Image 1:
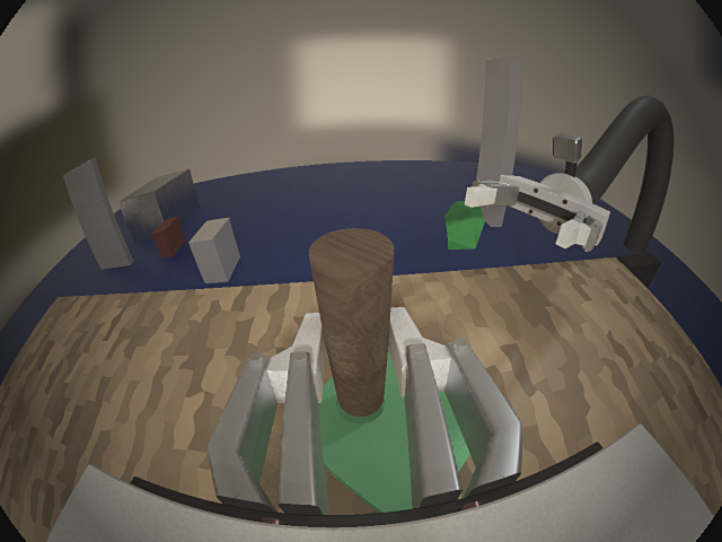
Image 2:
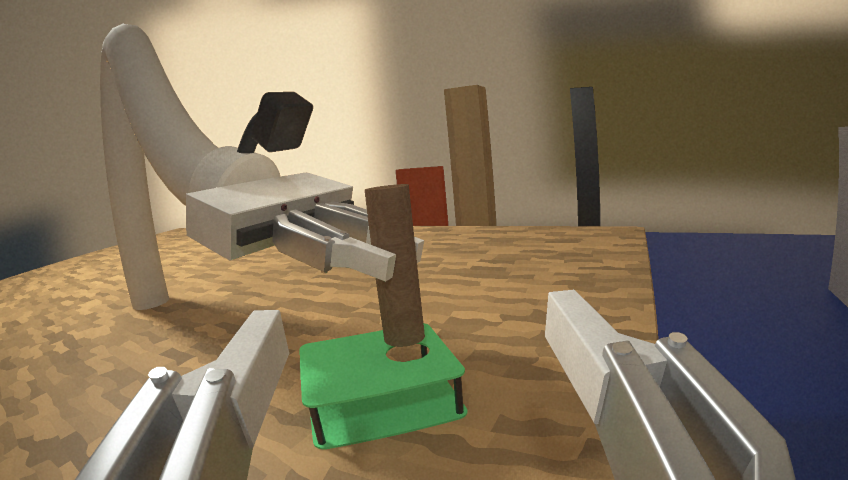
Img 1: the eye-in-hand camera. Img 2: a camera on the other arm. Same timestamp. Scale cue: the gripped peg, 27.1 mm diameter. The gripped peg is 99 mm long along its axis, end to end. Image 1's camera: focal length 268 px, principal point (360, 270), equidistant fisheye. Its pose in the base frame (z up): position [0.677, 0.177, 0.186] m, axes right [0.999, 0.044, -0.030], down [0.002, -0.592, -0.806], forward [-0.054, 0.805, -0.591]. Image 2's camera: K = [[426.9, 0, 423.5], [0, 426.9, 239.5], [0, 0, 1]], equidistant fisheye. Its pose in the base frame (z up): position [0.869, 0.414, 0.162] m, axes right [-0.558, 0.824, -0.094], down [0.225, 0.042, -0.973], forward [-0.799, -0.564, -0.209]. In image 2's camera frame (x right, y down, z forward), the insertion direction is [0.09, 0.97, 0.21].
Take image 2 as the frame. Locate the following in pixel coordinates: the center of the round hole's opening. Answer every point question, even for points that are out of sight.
(407, 351)
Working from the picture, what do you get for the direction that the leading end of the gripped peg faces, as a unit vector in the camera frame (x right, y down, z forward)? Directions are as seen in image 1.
[0.03, 0.80, 0.60]
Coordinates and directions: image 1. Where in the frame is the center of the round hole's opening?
(360, 402)
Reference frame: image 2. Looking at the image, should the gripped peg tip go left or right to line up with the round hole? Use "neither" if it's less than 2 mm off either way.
neither
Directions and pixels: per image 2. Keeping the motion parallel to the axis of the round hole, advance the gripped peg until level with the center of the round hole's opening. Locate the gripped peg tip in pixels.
(406, 351)
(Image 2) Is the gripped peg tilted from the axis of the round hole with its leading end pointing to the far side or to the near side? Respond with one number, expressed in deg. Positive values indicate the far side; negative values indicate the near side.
0
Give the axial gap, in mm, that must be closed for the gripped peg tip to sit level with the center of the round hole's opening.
10.3 mm
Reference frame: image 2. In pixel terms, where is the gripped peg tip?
(404, 337)
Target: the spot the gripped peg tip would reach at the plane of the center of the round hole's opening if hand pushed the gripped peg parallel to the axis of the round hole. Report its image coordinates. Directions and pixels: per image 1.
(361, 403)
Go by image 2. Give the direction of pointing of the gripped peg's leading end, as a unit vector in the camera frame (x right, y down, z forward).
[0.10, 0.97, 0.21]
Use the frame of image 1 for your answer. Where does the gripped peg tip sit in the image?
(360, 396)
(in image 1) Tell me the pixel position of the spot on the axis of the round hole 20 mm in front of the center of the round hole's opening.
(359, 387)
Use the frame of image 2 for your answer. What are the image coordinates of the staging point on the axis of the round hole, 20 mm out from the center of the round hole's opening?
(404, 324)
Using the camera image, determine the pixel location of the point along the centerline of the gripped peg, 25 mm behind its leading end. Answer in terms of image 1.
(359, 374)
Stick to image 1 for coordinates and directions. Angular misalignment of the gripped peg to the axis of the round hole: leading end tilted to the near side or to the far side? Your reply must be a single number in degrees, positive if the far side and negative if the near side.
0
